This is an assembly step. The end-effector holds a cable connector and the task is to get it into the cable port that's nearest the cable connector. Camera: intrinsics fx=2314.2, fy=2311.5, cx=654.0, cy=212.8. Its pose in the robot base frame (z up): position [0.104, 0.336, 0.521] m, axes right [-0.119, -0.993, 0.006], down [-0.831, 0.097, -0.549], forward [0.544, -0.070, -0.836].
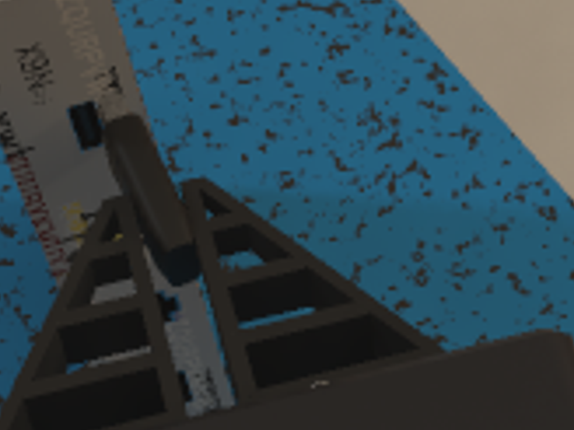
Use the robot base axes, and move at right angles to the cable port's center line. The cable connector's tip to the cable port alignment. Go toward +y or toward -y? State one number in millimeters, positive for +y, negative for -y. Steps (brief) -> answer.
Move to the right ≈ -5.1 mm, along [0.27, -0.96, 0.01]
Move away from the viewer ≈ 0.8 mm, along [0.00, -0.01, -1.00]
y: -5.1 × -0.96 + 0.8 × -0.01 = 4.9 mm
Answer: 4.9
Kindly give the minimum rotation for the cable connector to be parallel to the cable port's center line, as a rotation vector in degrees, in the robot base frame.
[0, -1, -4]
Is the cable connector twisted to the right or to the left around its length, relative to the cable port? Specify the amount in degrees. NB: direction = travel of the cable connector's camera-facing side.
right, 3°
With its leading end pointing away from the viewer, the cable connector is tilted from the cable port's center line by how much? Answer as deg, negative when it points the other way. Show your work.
Leading end at [113, 116]
30 mm back along its center line: [168, 234]
If it were straight, that would be at [157, 239]
The difference has a component of 1.0 px toward the viewer
At about 3.09 px/mm, that's 1.0 / 3.09 = 0.3 mm
Its back end leans asin(0.3 / 30) = 1° that way, so its leading end points away from the viewer
Answer: 1
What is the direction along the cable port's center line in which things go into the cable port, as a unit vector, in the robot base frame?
[0.96, 0.27, 0.00]
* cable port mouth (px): [87, 125]
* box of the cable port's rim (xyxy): [67, 100, 106, 150]
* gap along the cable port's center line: 0.4 mm
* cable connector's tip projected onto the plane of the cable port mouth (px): [112, 114]
